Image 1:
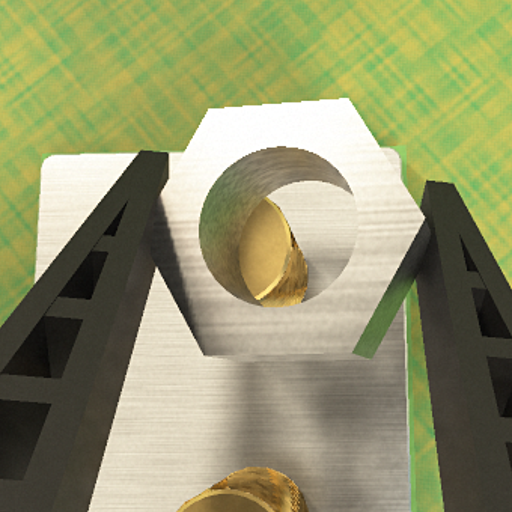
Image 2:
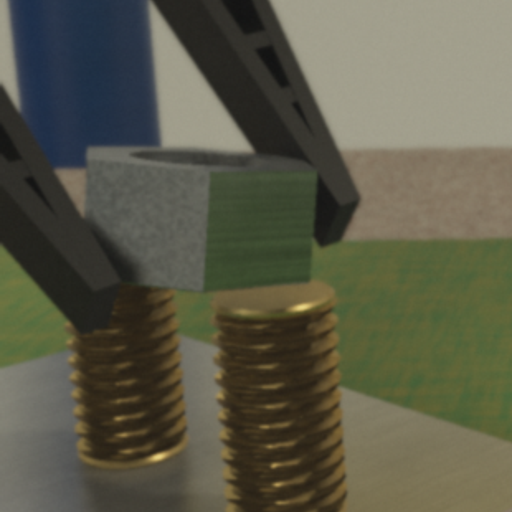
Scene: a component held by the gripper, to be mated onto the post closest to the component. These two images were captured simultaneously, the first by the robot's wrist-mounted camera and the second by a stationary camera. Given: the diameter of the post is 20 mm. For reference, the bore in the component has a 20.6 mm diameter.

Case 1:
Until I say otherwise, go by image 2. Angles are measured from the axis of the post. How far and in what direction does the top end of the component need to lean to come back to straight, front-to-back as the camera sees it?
4° toward the camera
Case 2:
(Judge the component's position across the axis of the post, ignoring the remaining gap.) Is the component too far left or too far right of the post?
left
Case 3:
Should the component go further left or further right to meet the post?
right
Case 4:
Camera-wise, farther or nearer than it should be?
Nearer
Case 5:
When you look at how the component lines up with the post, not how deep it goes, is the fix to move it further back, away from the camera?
Yes
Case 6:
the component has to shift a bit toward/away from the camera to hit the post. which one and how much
away, 5.4 mm
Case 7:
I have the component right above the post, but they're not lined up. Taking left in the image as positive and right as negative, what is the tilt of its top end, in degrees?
-7°
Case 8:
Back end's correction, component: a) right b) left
b
